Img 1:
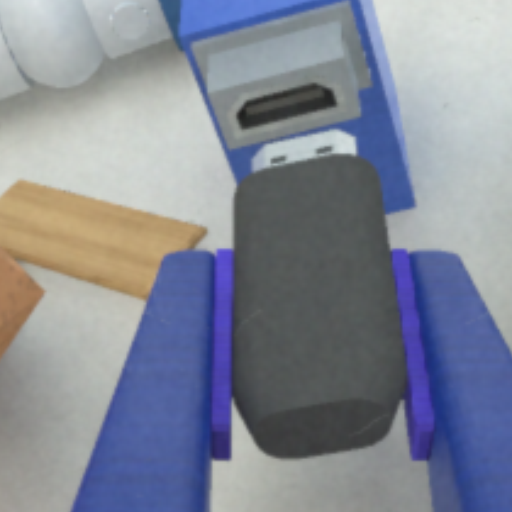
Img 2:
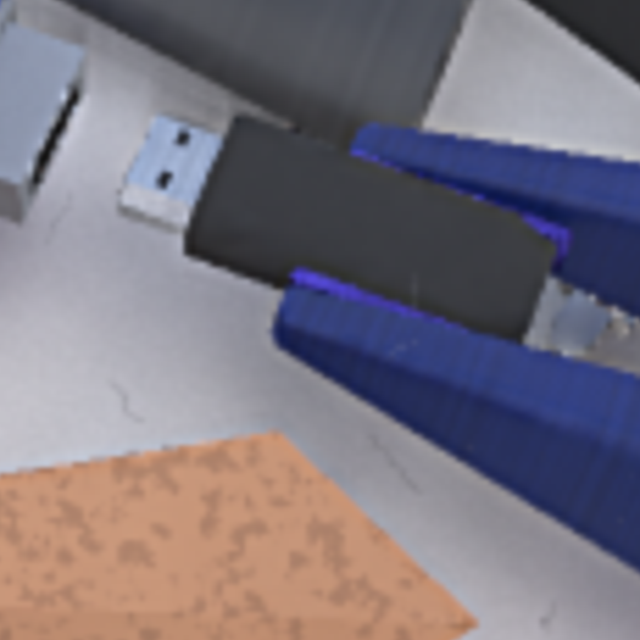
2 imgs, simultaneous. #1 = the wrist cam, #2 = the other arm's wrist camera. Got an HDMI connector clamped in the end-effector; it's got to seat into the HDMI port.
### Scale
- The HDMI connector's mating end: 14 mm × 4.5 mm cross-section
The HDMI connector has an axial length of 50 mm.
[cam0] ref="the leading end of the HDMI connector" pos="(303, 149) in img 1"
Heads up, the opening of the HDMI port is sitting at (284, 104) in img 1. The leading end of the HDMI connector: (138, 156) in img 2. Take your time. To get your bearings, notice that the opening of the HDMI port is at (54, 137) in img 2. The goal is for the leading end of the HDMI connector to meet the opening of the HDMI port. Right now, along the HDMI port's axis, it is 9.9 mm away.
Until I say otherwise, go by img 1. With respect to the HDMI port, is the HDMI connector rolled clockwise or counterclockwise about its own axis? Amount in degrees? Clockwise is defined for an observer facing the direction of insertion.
Clockwise, 2°

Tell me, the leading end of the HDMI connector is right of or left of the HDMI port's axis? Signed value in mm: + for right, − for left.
2

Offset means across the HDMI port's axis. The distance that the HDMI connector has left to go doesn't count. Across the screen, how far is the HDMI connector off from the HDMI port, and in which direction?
2 mm to the right

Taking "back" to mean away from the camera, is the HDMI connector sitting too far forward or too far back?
too far back

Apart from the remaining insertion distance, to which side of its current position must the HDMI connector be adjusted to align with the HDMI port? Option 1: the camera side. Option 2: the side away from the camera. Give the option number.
1

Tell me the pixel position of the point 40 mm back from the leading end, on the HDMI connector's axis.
(317, 362)

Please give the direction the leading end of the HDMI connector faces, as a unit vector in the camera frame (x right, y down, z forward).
[0.00, -0.66, 0.75]

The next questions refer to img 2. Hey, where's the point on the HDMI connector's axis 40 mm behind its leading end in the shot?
(458, 273)

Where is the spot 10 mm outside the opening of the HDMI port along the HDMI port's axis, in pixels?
(133, 166)

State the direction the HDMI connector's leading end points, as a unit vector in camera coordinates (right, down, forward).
[-0.93, -0.35, 0.13]

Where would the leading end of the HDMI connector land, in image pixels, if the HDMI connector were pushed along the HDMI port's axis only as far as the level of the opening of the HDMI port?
(61, 128)

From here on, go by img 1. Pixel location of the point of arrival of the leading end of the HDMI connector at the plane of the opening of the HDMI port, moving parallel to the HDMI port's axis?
(301, 108)
